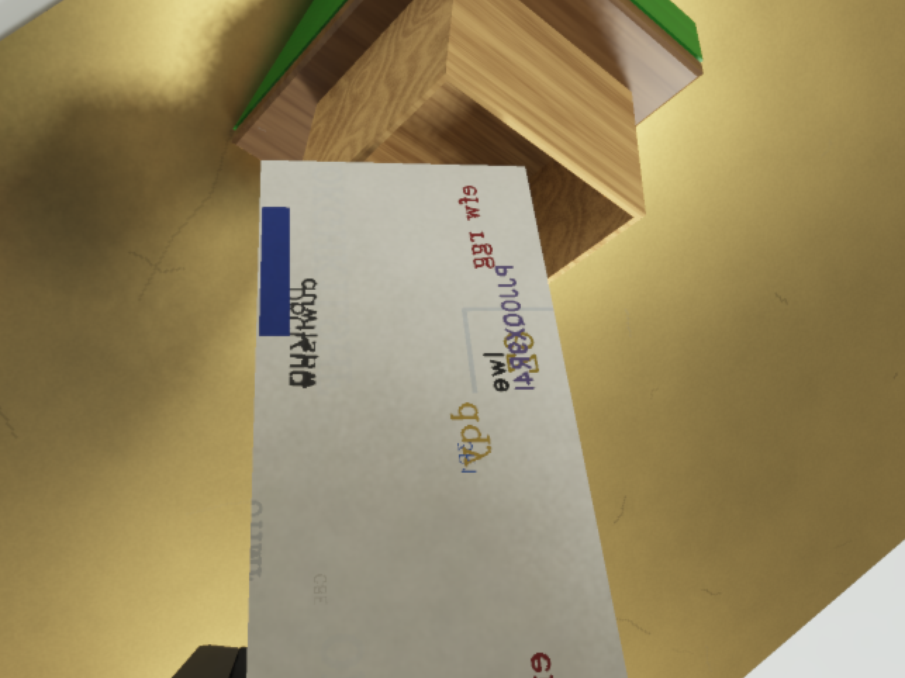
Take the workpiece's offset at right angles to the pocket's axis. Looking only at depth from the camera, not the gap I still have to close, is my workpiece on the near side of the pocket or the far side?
It's on the near side.

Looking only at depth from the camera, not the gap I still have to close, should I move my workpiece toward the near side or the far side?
Toward the far side.

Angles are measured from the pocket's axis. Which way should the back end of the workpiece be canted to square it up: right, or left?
It should be canted left.

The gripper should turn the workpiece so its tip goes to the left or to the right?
So the tip goes to the right.

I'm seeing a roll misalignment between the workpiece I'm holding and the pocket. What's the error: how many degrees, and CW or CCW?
32° CCW

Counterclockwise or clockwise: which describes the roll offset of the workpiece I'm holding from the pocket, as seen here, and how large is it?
Counterclockwise, 32°.

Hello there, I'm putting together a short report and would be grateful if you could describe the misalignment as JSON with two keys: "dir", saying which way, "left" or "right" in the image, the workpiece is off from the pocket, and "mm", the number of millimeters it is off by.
{"dir": "left", "mm": 10.5}

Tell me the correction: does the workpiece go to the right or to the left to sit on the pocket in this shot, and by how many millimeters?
To the right, 10.5 millimeters

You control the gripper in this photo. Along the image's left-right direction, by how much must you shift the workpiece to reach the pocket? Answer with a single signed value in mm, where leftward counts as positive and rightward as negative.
-10.5 mm

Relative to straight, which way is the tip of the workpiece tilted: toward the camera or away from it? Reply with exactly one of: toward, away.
toward

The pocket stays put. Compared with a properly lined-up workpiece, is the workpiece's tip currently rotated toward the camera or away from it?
The tip is rotated 5° toward the camera.

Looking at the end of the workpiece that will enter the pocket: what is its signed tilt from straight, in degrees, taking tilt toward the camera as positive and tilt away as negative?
5°
